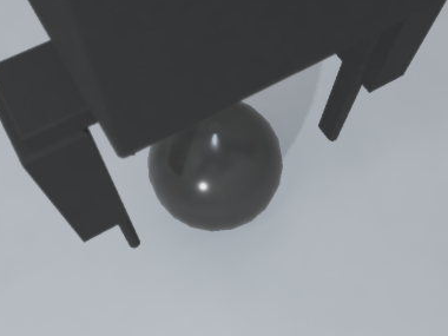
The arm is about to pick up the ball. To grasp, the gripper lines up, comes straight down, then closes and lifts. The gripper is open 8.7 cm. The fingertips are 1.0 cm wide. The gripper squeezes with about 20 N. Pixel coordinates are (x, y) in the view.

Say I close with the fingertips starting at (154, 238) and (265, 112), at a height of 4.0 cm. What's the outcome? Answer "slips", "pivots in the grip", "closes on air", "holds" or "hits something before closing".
holds
